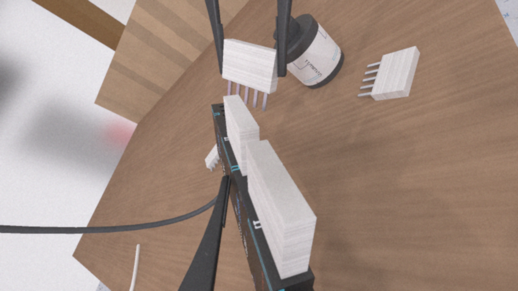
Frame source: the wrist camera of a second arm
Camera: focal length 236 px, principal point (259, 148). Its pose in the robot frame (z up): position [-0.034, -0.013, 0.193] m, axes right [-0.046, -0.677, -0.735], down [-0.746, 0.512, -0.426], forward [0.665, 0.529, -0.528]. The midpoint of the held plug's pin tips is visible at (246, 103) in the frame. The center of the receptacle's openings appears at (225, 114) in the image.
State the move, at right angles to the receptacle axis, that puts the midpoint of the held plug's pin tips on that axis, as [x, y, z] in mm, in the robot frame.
[-4.4, 9.7, 12.0]

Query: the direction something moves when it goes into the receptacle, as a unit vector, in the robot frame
[-0.25, 0.71, -0.66]

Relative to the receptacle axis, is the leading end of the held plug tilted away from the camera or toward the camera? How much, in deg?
Toward, 0.8 deg

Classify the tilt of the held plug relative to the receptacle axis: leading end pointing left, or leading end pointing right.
Left

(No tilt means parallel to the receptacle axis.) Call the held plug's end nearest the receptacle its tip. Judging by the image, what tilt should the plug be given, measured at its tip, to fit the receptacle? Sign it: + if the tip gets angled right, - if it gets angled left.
8.7°

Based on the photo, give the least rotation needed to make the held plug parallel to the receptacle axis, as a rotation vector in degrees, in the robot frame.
[-8, -3, 0]

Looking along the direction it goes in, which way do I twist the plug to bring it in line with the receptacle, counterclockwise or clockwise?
Twist it 39.4° clockwise.

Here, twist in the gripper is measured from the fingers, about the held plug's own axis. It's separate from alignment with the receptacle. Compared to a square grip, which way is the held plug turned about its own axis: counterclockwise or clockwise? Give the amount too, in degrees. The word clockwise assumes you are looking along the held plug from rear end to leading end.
Counterclockwise, 1.8 deg

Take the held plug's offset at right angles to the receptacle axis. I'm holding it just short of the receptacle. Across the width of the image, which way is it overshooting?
To the right.

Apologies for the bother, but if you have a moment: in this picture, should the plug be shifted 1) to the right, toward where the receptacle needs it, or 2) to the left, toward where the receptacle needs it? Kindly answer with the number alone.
2
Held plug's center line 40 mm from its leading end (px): (252, 46)

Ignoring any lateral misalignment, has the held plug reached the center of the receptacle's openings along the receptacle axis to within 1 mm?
No
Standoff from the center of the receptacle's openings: 5.9 mm
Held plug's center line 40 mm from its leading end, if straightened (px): (243, 46)
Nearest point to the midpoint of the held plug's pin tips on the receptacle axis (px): (224, 106)
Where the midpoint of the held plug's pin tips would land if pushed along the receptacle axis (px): (246, 111)
